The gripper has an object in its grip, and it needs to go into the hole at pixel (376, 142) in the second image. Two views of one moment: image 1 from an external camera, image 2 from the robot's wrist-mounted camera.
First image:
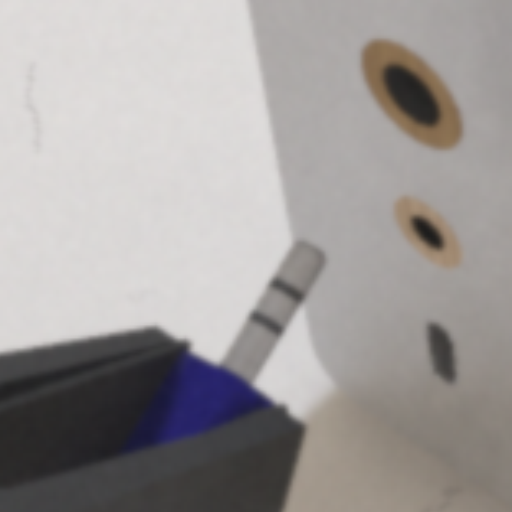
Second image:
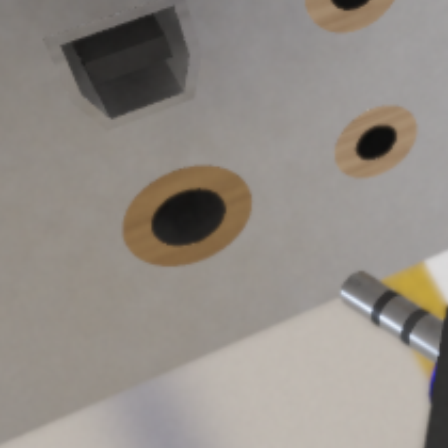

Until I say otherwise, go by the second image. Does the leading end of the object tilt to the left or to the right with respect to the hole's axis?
Left
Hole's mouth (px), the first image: (427, 232)
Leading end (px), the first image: (312, 247)
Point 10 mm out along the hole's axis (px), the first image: (357, 297)
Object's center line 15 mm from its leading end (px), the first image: (226, 389)
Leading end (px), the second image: (351, 286)
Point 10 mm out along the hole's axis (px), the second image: (424, 214)
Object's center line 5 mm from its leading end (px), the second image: (392, 312)
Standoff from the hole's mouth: 13.0 mm
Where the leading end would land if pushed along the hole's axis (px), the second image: (291, 188)
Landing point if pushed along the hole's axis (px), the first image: (408, 162)
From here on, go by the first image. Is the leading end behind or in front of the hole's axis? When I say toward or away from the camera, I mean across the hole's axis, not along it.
In front
